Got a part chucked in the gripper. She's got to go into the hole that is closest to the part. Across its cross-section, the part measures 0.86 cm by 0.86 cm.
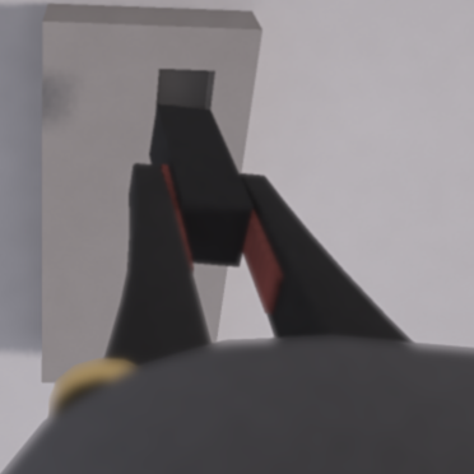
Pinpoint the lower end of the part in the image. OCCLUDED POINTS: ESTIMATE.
[179, 132]
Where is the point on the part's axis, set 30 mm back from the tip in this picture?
[207, 221]
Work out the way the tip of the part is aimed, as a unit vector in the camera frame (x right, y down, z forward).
[0.00, -0.45, 0.89]
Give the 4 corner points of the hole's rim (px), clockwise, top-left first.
[158, 68], [215, 70], [209, 122], [154, 120]
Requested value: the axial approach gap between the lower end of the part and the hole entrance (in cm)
1.51 cm
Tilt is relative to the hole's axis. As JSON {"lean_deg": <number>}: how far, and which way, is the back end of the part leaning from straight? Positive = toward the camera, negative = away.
{"lean_deg": 2}
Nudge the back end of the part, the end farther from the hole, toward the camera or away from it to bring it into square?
Away from it
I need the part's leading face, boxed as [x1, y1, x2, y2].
[149, 104, 210, 159]
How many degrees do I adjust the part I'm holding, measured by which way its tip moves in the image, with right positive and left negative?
3°
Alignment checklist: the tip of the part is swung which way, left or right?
left
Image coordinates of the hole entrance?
[184, 95]
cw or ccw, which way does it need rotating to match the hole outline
ccw
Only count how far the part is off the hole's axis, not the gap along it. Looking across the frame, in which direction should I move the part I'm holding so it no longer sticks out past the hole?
To the right.
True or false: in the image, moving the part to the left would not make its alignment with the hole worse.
False
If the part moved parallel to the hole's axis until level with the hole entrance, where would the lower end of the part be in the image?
[173, 97]
